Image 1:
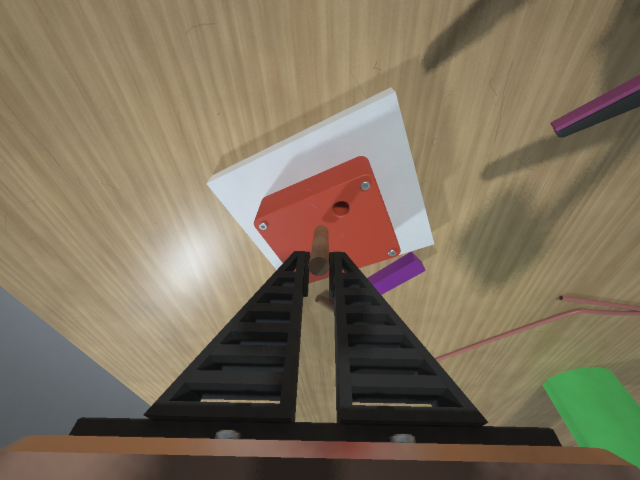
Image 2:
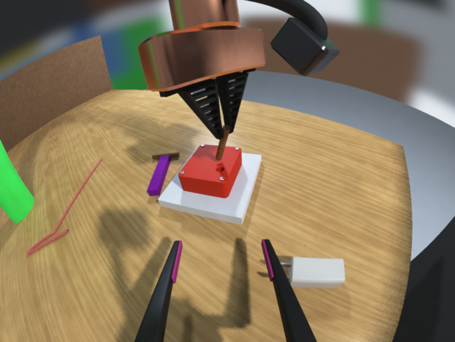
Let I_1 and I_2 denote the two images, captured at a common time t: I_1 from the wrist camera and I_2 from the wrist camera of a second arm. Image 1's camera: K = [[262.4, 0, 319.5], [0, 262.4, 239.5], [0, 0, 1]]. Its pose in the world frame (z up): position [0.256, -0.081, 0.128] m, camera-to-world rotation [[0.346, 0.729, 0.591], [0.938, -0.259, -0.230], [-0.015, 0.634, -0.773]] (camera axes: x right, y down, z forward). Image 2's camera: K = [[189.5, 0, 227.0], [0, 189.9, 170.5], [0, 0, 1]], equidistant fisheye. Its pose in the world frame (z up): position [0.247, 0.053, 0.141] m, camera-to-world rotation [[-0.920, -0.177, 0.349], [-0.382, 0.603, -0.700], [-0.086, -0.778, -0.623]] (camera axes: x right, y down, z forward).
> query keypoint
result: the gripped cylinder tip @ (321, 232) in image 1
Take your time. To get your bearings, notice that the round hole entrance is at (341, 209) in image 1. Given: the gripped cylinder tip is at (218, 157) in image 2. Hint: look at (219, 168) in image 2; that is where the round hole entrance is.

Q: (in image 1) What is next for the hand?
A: Tilt the gripped cylinder's tail end 22° away from the viewer, pivoting on its tip. Shift the gripped cylinder 11.2 mm to the right and 11.4 mm toward the viewer. Then guide it straight in.
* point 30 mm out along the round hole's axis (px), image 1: (344, 245)
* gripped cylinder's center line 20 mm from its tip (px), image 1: (320, 243)
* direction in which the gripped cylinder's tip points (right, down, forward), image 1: [0.02, -0.30, 0.95]
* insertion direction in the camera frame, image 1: [0.01, -0.63, 0.77]
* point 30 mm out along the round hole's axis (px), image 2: (216, 146)
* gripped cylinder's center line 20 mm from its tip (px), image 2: (221, 146)
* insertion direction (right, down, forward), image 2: [0.09, 0.78, 0.62]
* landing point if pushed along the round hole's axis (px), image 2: (219, 161)
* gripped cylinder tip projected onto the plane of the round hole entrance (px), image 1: (321, 227)
